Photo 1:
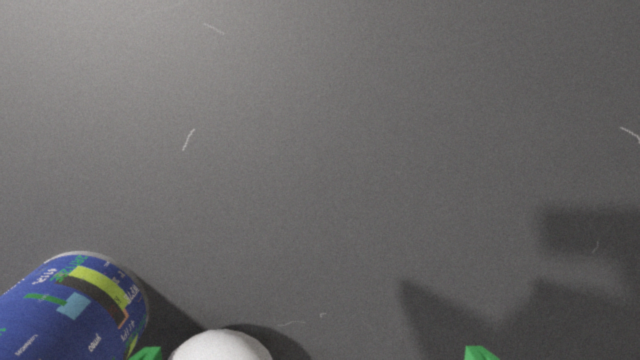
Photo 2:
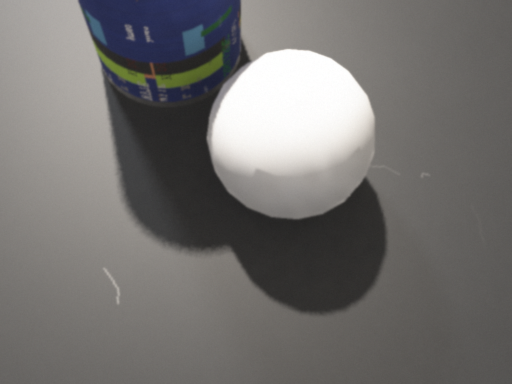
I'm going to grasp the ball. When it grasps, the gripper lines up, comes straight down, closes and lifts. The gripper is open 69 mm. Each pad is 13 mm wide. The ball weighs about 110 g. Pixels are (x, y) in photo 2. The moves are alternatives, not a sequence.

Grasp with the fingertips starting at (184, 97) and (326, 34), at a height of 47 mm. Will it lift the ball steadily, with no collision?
No

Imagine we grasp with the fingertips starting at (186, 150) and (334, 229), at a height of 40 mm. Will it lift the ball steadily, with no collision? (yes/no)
no
